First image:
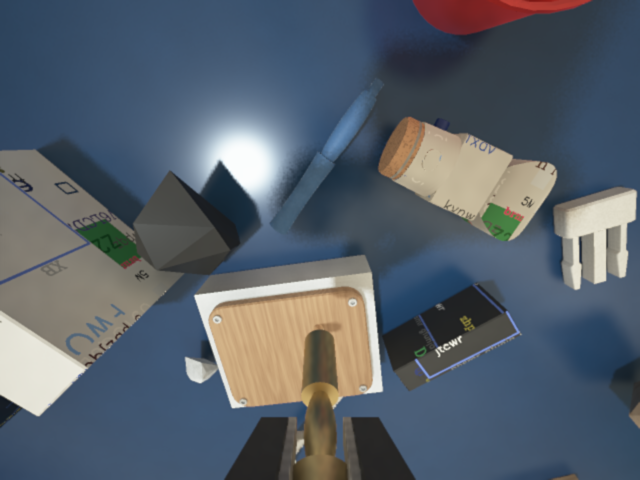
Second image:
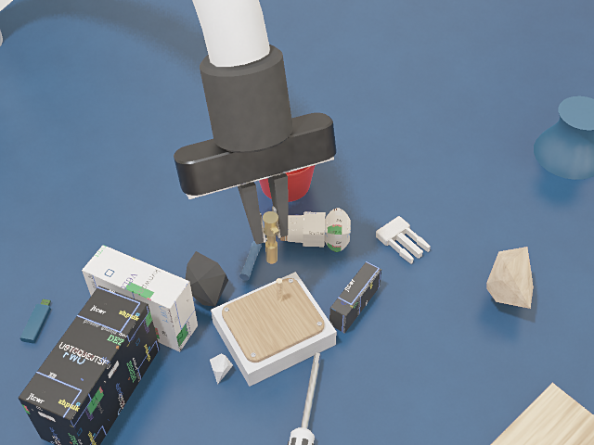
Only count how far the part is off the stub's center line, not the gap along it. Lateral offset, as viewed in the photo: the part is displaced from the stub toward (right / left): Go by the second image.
Left
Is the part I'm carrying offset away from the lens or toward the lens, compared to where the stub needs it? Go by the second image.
It's offset away from the lens.
